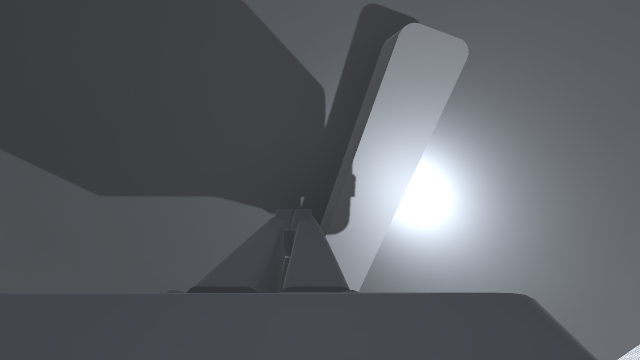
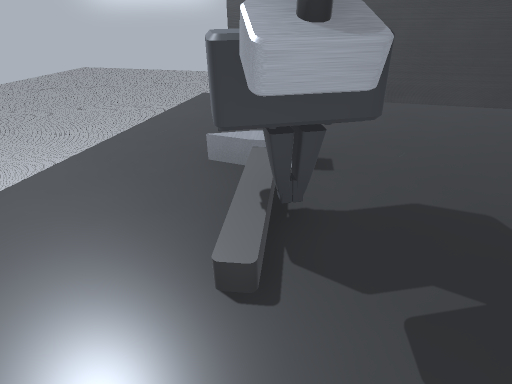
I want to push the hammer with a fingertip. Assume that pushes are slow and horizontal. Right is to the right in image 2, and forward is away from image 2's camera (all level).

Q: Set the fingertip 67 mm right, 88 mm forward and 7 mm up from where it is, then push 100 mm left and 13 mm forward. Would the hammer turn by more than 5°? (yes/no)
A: yes
